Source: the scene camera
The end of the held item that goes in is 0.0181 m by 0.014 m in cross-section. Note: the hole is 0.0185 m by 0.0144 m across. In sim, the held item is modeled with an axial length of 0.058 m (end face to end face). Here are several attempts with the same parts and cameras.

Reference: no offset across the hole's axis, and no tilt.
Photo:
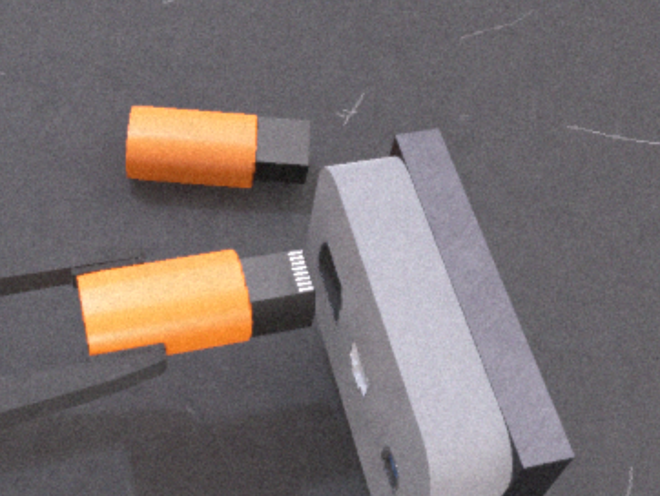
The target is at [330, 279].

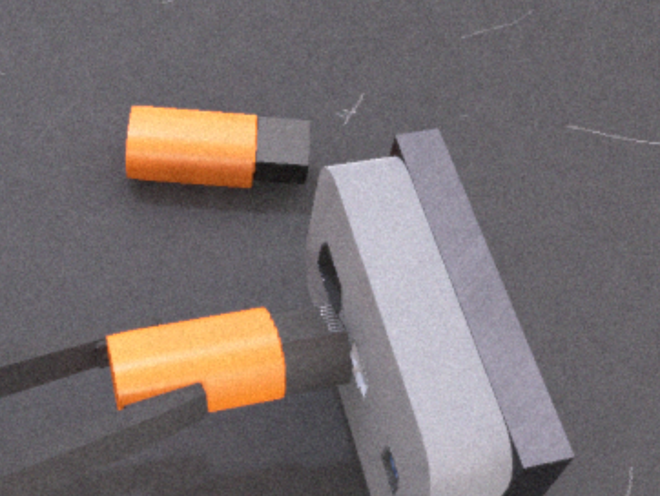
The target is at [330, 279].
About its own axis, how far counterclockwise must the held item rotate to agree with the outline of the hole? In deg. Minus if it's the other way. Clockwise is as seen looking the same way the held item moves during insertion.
-27
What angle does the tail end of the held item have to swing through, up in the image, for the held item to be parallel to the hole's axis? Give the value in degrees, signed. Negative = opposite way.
0
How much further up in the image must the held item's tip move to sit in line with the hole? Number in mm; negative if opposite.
+15.7
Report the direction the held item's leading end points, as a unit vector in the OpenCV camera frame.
[0.97, -0.16, 0.20]

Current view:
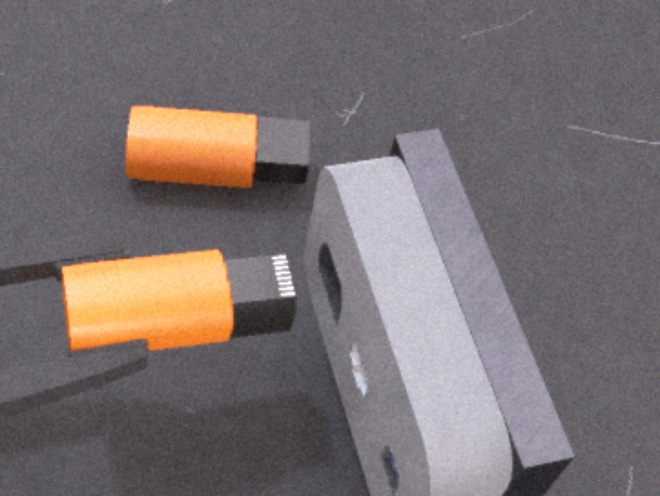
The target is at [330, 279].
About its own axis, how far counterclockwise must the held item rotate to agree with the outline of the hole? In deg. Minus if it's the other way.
+2
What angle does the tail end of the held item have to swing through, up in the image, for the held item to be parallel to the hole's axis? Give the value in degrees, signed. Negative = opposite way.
-3
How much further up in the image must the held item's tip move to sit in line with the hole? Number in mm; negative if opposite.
+0.3
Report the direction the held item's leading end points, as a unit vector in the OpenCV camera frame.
[0.97, -0.10, 0.23]

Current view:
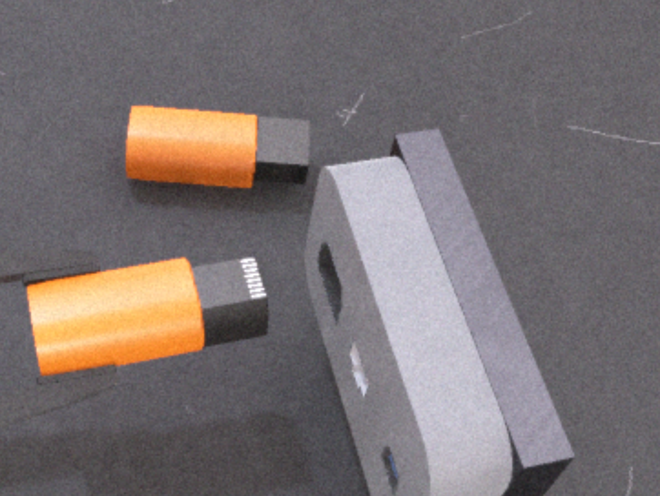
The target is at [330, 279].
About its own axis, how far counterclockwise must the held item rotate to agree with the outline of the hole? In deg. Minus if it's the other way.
-3
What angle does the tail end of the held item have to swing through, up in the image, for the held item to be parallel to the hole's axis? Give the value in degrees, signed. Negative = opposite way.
0
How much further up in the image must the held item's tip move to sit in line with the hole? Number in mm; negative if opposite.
0.0
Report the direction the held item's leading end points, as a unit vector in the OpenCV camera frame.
[0.97, -0.16, 0.20]

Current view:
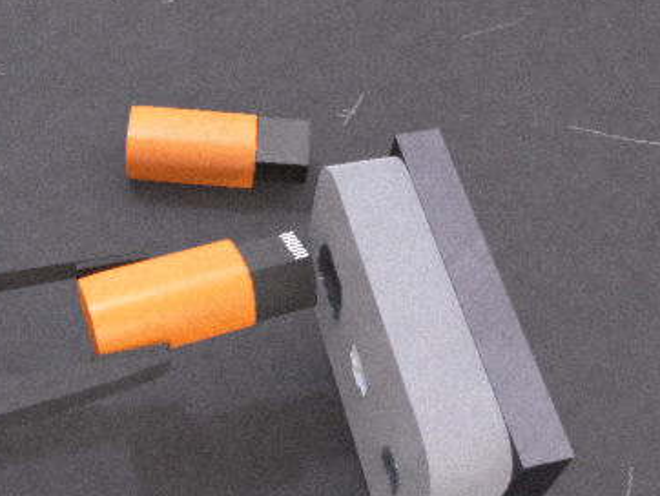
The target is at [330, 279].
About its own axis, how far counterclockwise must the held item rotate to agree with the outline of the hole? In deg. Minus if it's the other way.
-24
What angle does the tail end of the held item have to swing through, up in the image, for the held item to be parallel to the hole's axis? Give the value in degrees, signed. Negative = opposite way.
+5
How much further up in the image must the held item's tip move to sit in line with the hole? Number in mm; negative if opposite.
-4.9
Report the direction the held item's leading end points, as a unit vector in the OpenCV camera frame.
[0.94, -0.24, 0.25]

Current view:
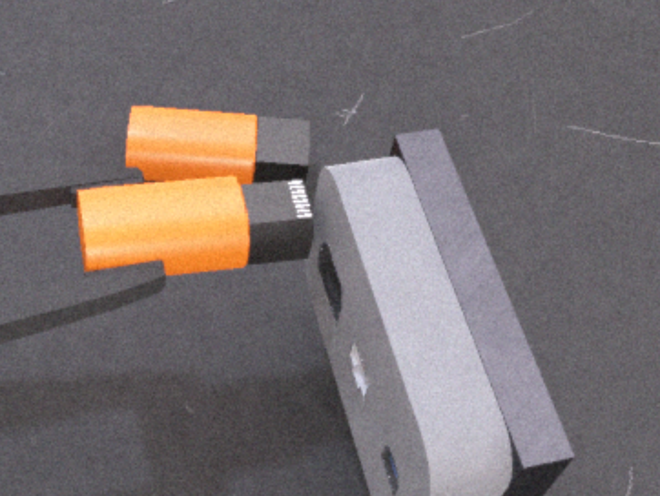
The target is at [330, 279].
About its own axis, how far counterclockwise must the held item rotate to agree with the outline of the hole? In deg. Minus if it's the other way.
-3
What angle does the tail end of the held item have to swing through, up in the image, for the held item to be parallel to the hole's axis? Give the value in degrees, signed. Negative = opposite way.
-3
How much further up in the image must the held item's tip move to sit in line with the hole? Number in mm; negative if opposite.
-17.6
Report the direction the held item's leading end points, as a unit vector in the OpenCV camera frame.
[0.97, -0.10, 0.22]

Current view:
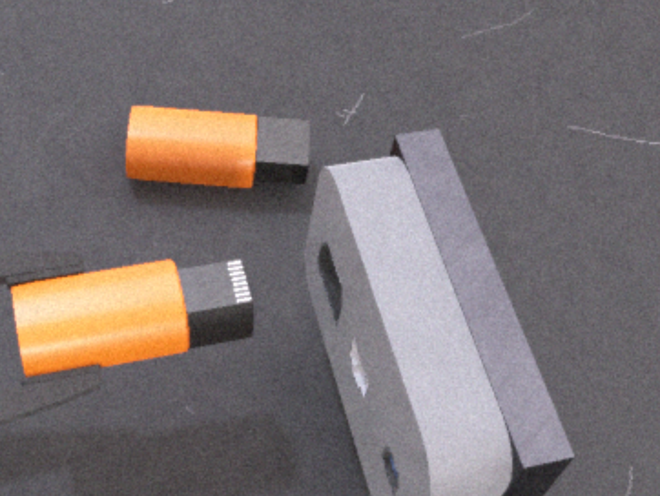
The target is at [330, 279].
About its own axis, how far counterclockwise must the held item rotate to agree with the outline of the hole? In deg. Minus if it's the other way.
0
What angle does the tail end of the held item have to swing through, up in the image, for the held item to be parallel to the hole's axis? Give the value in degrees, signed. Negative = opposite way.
0
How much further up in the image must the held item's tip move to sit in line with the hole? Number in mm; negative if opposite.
0.0
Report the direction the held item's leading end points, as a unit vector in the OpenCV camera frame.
[0.97, -0.16, 0.20]

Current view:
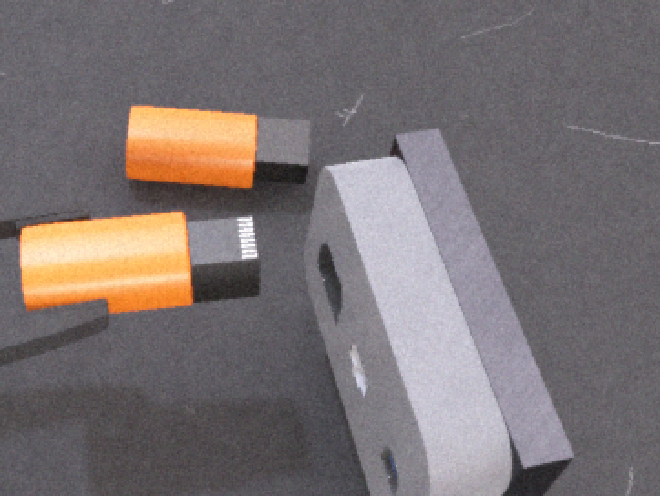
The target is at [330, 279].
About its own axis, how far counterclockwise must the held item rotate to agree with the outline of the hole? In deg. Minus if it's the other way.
0
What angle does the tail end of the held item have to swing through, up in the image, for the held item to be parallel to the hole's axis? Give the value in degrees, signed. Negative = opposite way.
-4
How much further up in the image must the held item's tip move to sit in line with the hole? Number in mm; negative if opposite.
-10.2
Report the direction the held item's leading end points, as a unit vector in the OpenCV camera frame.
[0.99, -0.09, 0.09]
